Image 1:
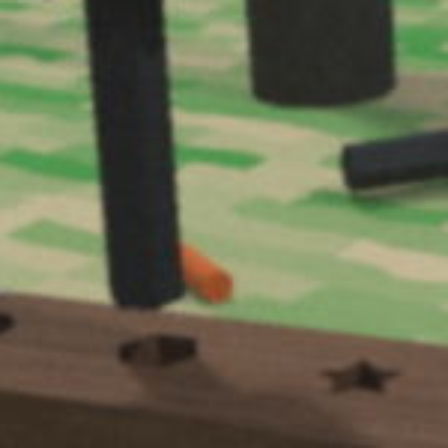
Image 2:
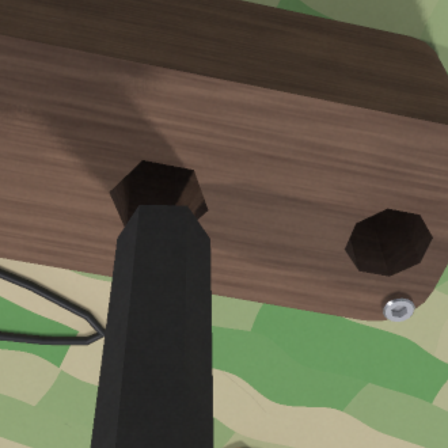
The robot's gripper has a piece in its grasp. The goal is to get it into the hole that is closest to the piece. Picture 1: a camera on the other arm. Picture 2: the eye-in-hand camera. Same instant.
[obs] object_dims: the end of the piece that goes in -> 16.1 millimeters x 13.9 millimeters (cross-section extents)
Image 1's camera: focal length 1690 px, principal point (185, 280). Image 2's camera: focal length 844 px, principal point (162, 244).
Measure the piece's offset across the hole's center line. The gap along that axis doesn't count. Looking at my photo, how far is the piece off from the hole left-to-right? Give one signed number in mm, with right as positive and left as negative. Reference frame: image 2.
+1 mm
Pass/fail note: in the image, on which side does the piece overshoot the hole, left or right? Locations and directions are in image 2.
Right
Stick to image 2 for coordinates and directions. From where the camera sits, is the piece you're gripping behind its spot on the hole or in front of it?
In front
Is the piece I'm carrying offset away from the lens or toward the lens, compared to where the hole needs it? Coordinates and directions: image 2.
It's offset toward the lens.
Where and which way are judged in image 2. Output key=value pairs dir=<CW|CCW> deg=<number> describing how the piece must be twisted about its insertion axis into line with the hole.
dir=CW deg=12.5
